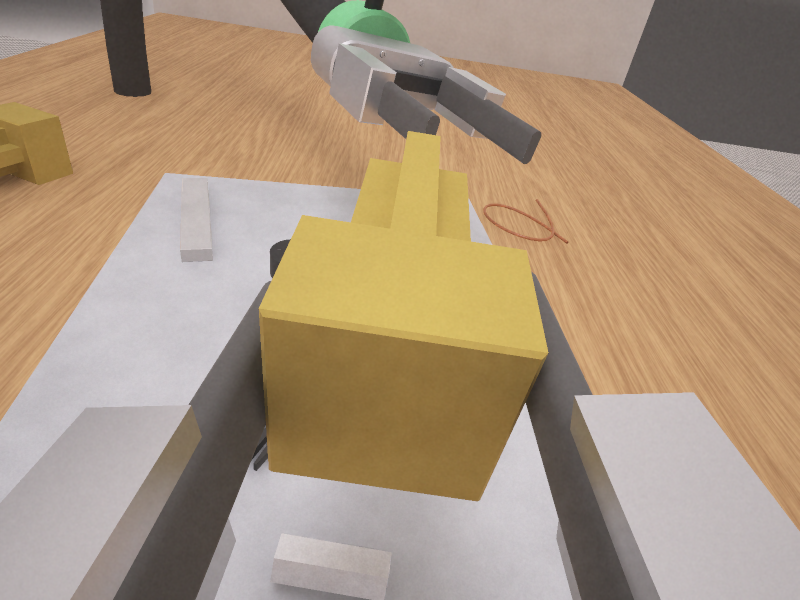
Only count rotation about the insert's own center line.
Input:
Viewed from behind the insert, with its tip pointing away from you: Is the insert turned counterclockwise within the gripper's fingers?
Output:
no

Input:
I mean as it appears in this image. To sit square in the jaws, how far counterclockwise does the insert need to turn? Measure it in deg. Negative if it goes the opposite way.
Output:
12

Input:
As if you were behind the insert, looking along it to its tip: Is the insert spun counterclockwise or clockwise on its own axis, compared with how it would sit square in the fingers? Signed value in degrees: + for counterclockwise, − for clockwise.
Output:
-12

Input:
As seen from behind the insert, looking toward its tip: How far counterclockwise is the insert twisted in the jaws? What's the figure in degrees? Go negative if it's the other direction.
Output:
-12
